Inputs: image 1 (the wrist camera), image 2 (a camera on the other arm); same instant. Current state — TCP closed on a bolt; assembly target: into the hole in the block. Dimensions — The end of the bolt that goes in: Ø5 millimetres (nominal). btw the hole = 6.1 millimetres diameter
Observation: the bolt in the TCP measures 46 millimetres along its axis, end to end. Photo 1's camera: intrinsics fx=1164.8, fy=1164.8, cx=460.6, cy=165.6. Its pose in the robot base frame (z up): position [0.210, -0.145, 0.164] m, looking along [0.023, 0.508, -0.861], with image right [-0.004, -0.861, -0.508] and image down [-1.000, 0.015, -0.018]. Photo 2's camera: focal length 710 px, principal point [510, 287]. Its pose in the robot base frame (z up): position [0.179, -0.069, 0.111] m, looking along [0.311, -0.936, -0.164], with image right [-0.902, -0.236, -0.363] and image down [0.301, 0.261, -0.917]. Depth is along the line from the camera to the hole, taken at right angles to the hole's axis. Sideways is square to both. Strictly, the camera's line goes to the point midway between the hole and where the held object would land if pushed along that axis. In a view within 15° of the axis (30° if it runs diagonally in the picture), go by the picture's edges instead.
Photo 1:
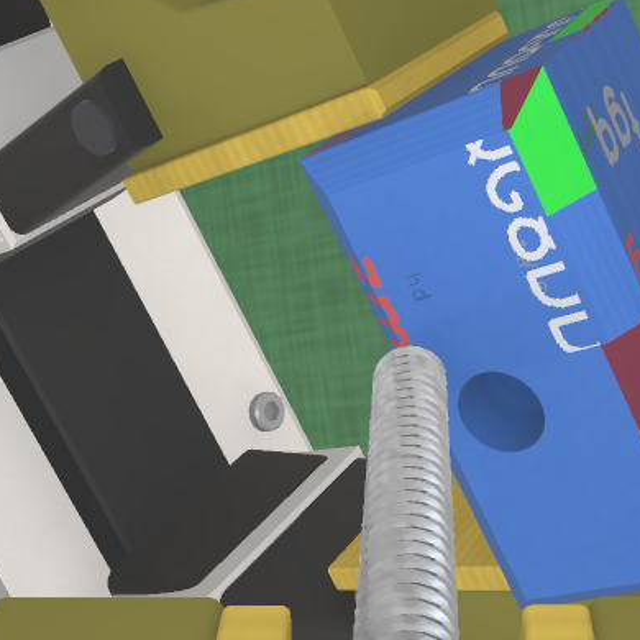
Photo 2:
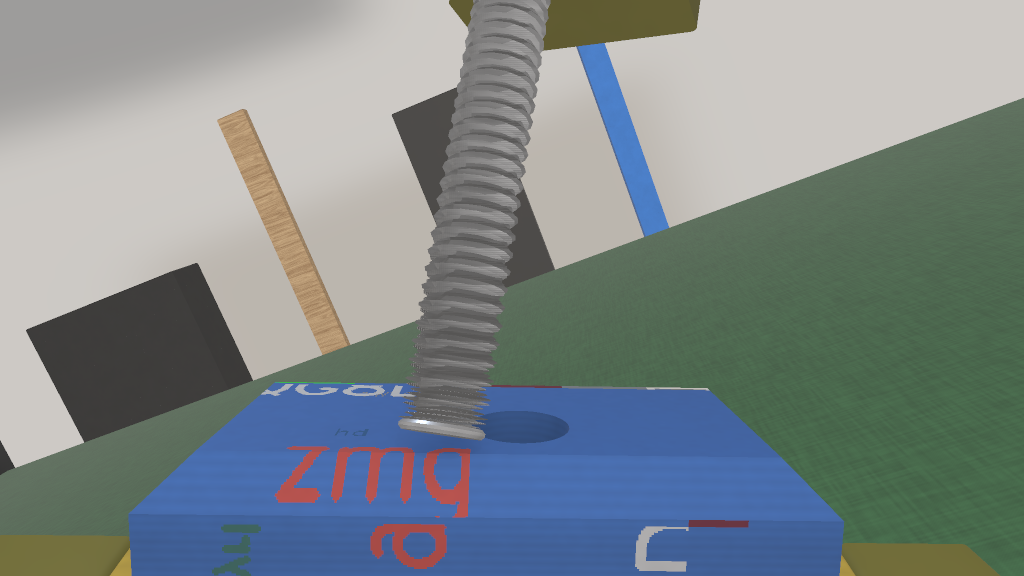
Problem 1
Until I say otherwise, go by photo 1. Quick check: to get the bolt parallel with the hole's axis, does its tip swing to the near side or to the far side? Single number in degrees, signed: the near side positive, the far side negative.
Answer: 14
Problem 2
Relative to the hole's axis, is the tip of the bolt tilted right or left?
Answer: Left
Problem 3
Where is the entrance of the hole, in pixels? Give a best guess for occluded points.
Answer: [500, 412]
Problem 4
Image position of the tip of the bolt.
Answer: [409, 376]
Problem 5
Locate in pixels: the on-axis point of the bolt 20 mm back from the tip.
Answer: [407, 572]
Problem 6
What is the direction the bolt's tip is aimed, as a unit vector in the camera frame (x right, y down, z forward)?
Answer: [-0.03, -0.32, 0.95]
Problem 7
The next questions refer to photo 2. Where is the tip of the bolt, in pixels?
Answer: [441, 434]
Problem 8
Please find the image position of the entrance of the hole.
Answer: [519, 425]
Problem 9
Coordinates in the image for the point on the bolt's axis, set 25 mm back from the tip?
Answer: [506, 34]
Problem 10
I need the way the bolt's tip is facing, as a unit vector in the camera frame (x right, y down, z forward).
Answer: [-0.14, 0.96, -0.24]
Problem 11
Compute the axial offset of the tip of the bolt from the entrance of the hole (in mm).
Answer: 1.0 mm
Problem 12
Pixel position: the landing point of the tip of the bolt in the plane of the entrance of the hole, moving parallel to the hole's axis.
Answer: [440, 451]
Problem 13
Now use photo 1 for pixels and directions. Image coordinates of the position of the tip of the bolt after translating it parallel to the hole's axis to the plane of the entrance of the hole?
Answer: [415, 369]
